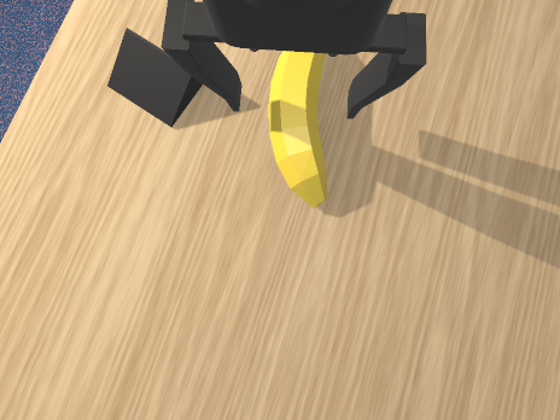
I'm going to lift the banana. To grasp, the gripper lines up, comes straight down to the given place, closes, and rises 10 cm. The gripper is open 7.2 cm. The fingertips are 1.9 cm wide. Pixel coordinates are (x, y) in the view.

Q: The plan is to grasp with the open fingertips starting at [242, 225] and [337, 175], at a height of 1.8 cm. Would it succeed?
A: No
